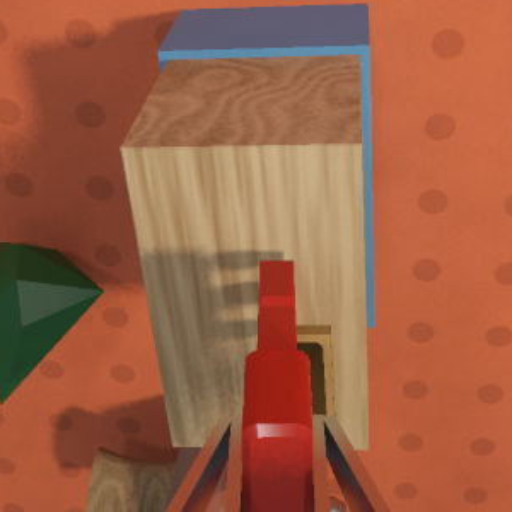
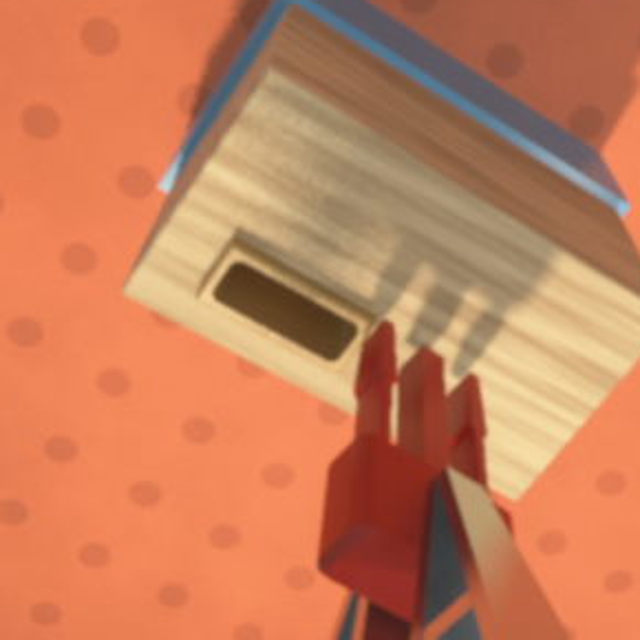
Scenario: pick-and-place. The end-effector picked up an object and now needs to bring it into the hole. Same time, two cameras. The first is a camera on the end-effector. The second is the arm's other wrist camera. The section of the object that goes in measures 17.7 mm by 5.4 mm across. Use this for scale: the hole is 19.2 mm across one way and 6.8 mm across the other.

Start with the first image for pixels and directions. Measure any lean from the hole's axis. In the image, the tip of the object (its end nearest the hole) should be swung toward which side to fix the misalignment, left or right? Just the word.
right
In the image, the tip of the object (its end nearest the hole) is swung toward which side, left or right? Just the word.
left
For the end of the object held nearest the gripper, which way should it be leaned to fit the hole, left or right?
left
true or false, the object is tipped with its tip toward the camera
false
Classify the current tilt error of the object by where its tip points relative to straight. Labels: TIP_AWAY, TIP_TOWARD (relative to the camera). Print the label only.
TIP_AWAY
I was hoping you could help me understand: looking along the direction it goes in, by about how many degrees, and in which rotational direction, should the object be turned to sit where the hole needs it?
4° counterclockwise
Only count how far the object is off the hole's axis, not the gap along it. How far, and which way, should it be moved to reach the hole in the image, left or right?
6.1 mm right
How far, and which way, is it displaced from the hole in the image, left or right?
6.1 mm left
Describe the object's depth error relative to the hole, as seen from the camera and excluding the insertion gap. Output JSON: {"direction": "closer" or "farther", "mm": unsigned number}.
{"direction": "closer", "mm": 18.0}
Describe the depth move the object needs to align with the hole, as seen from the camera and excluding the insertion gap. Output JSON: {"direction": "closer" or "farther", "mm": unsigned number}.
{"direction": "farther", "mm": 18.0}
